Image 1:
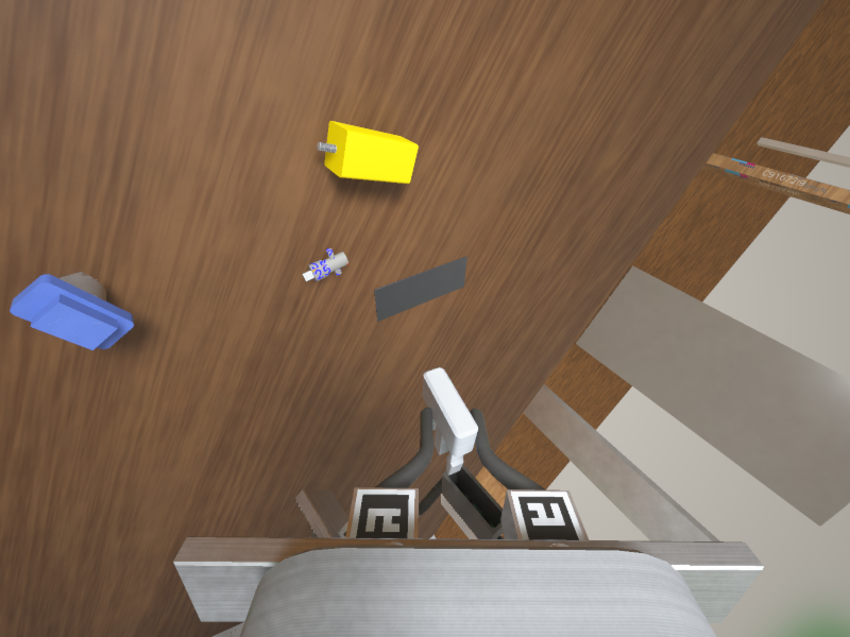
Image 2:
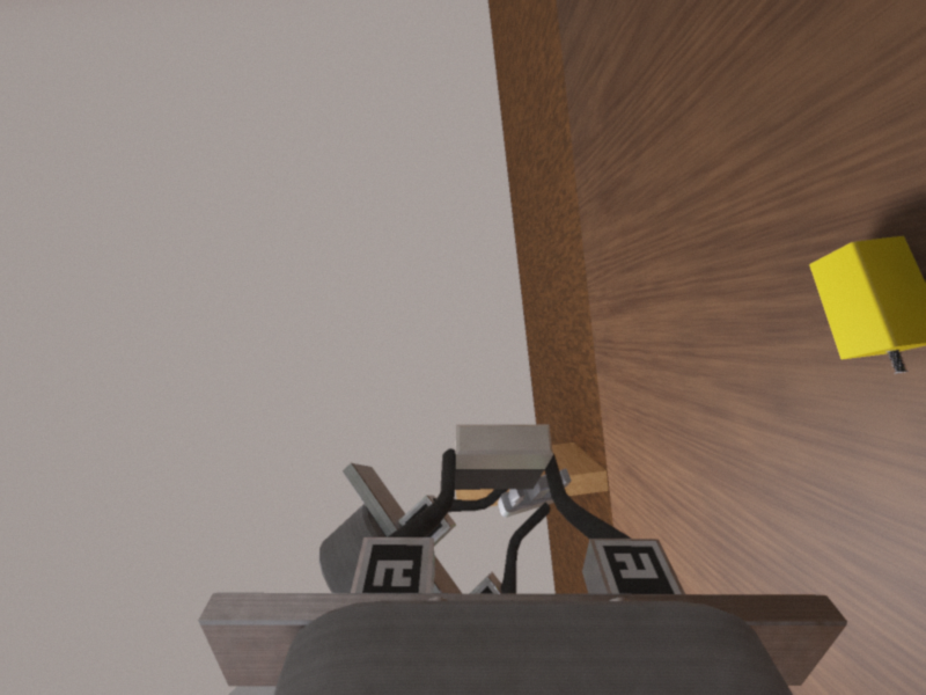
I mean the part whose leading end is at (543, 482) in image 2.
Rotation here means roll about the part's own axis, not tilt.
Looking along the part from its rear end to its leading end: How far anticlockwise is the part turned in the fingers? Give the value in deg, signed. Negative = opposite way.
+23.9
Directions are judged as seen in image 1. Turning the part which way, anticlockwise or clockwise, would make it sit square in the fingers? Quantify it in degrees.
23.9° clockwise
